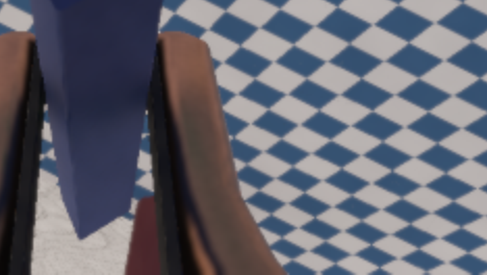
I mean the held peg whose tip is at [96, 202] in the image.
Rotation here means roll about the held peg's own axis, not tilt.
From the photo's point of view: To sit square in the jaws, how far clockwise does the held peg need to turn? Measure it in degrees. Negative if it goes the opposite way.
27
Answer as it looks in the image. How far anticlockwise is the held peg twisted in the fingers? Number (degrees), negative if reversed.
27
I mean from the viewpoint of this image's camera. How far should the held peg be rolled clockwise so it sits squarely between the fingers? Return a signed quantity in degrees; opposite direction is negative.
27
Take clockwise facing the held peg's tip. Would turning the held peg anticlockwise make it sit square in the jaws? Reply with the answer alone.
yes
